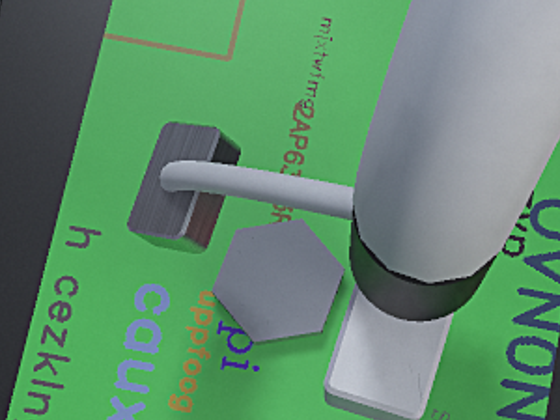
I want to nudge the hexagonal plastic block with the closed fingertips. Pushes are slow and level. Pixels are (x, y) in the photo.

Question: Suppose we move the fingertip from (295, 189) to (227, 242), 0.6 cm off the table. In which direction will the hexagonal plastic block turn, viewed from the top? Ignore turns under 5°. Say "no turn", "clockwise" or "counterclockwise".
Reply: counterclockwise
